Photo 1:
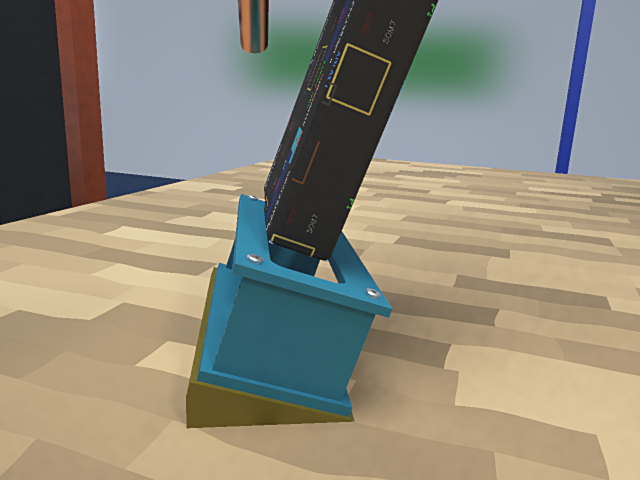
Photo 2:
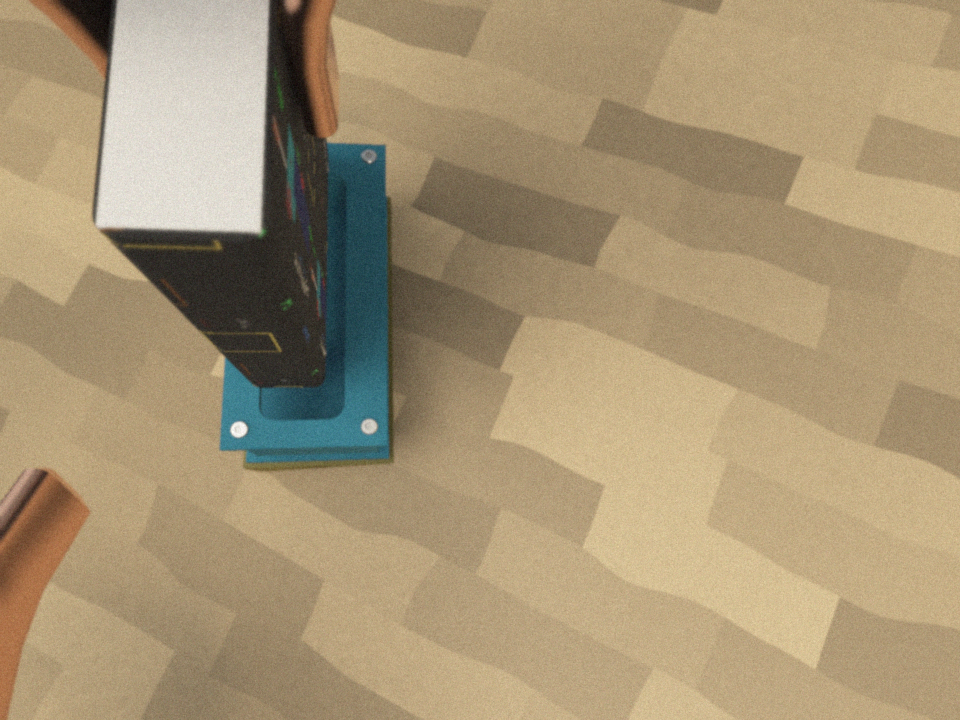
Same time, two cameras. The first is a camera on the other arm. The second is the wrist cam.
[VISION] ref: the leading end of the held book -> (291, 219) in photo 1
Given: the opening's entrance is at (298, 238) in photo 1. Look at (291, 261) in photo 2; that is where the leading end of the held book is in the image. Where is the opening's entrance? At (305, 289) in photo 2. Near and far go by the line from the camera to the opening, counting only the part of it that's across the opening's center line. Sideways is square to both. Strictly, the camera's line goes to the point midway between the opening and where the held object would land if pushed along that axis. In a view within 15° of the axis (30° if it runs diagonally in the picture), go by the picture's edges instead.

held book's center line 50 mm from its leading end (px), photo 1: (340, 92)
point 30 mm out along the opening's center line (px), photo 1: (324, 162)
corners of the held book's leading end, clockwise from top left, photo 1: (265, 188), (306, 203), (327, 262), (268, 242)
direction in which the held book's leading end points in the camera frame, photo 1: [-0.37, 0.90, 0.25]
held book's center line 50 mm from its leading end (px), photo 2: (265, 182)
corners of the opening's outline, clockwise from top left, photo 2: (269, 171), (346, 173), (344, 419), (258, 421)
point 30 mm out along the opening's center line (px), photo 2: (290, 249)
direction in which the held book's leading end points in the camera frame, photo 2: [-0.17, 0.21, 0.96]
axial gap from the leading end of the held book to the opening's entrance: 4.7 mm
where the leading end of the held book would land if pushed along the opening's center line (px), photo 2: (293, 267)
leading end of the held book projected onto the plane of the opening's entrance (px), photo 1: (287, 230)

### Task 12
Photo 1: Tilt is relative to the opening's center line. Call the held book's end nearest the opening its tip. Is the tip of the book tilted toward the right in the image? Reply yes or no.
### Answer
no

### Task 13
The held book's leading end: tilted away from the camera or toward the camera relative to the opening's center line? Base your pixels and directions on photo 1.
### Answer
away

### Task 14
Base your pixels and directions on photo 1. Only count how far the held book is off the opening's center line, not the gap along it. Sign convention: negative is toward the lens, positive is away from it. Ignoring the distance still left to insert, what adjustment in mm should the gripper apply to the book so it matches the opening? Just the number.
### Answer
-6.7
